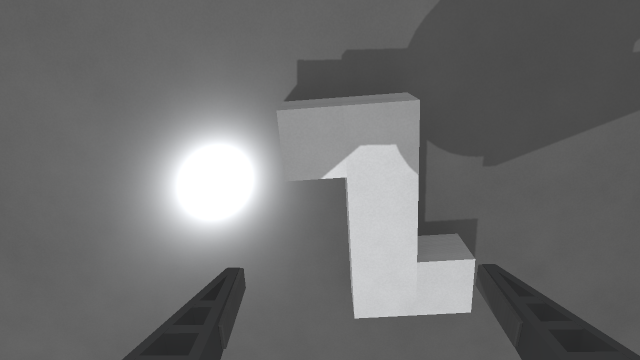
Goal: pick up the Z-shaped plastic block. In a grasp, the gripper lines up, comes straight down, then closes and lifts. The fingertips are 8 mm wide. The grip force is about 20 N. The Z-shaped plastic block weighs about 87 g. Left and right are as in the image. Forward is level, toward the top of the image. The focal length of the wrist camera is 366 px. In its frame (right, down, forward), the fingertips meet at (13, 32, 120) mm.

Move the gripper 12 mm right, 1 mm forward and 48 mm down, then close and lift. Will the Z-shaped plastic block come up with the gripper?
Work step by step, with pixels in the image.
Open fingertips: (292, 212) and (461, 209)
Their height above the table: 10 mm
Way in: clear.
The fingers overlap it by 13 mm from their tips.
Width at the pads: 28 mm
Once gripped, the pads press on it head-on.
Weight: about 87 g
Center of mass: (379, 210), 1 mm horizontally from the middle of where it's gripped
The pads can hold that.
Answer: Yes.

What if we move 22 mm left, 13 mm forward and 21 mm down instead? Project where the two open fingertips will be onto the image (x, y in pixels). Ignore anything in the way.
(195, 214) and (400, 210)

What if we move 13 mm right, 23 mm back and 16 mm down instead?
(290, 303) and (485, 301)

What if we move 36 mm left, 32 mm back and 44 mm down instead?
(192, 278) and (353, 276)

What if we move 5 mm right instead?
(260, 277) and (491, 274)

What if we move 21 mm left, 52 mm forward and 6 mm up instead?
(146, 125) and (433, 119)

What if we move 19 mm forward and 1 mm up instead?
(240, 227) and (486, 223)

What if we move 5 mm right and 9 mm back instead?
(262, 299) and (488, 297)
